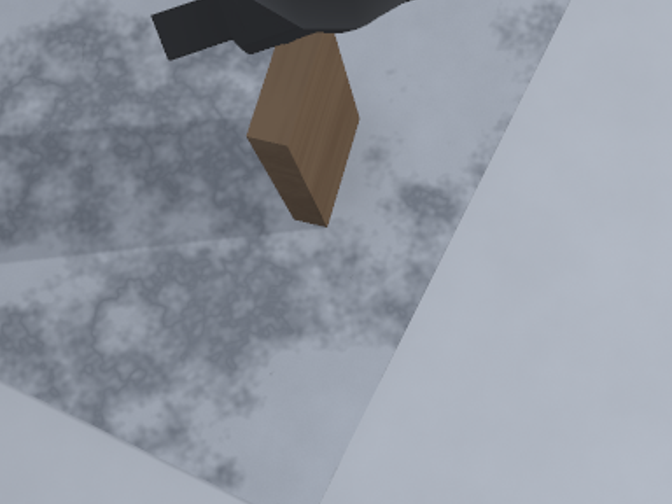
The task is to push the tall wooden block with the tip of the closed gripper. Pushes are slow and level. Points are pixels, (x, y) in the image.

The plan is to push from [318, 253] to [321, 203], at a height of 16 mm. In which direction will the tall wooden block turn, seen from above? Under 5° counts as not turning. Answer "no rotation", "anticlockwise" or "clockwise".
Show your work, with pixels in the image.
In the image, it goes mostly up.
The center of mass is at [309, 126]. Projected to the push's height, it's at [322, 157].
The push's line passes through the center of mass.
Pushing up, through the center of mass, slides it with almost no turn.
Answer: no rotation
